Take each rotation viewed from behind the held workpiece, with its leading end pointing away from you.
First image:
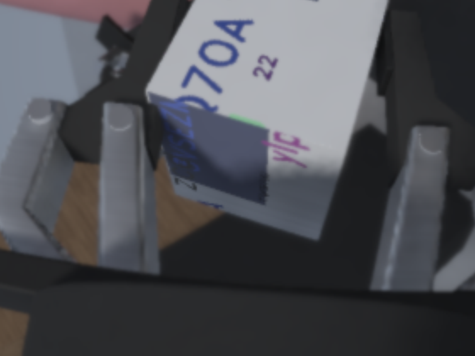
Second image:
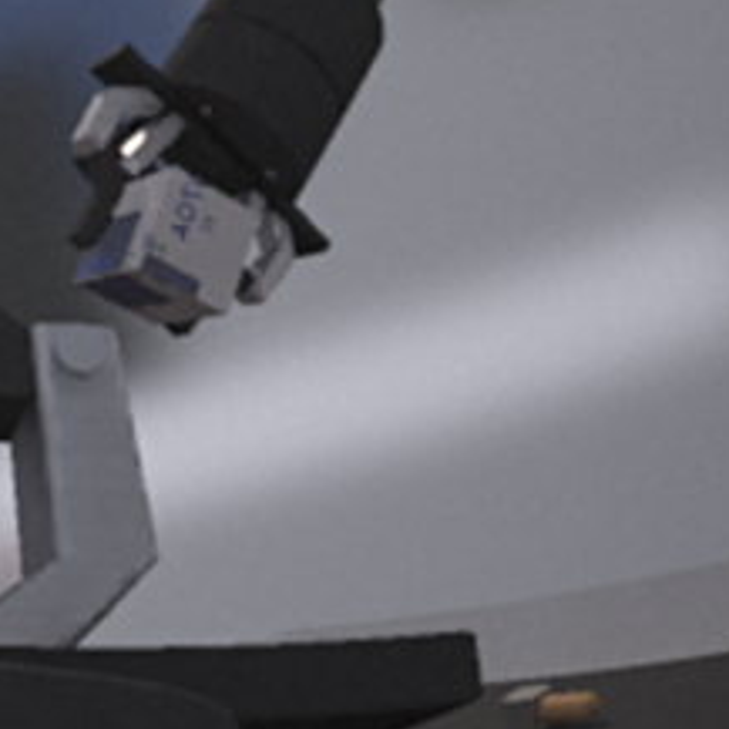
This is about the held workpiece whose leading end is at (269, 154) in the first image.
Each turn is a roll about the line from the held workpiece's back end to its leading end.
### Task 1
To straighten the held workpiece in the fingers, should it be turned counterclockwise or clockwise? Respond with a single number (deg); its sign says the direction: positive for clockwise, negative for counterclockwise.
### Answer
-14
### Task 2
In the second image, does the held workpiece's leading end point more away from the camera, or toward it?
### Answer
toward
